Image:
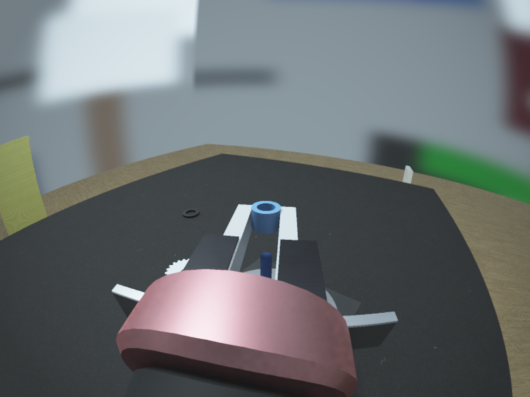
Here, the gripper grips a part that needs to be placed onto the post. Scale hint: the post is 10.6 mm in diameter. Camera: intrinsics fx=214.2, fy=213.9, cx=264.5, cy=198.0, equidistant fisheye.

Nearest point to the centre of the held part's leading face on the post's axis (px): (266, 226)
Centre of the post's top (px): (266, 256)
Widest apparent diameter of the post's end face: 12 px
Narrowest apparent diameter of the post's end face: 7 px
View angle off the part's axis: 59°
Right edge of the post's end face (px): (272, 256)
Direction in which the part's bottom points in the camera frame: [-0.01, 0.92, 0.39]
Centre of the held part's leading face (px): (265, 226)
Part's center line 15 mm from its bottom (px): (266, 209)
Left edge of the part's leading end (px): (251, 226)
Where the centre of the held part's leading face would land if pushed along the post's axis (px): (265, 256)
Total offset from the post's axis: 1.1 mm
